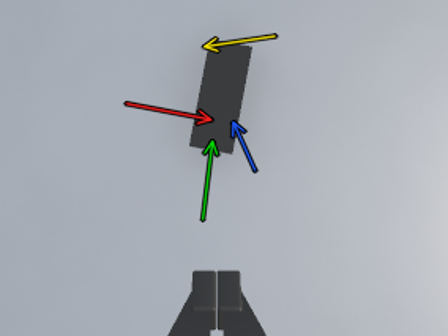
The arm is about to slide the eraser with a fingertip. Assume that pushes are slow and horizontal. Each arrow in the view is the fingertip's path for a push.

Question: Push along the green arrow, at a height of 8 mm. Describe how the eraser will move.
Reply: It slides along with almost no turn.
